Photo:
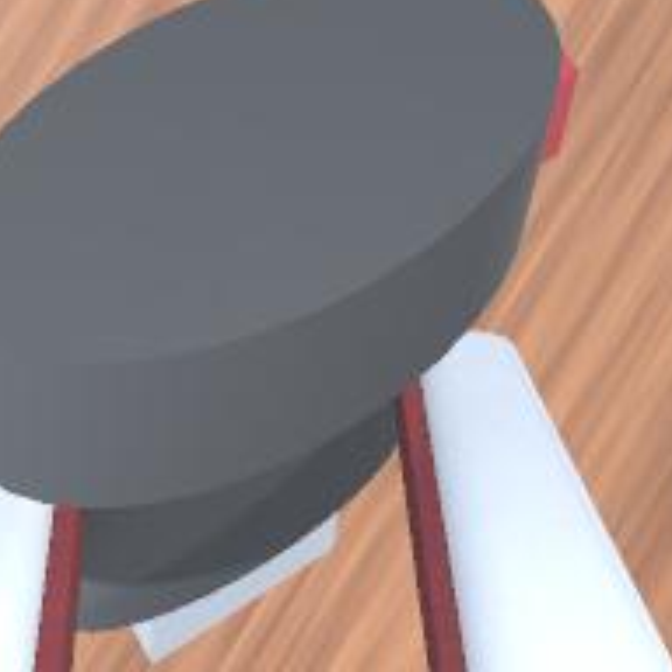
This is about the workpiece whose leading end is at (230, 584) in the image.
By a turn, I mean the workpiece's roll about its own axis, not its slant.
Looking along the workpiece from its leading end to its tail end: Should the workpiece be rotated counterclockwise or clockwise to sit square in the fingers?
Counterclockwise
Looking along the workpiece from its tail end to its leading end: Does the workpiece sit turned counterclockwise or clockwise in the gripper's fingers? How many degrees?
Counterclockwise, 30.5 degrees
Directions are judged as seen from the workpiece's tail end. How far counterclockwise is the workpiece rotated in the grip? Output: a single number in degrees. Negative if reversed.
30.5
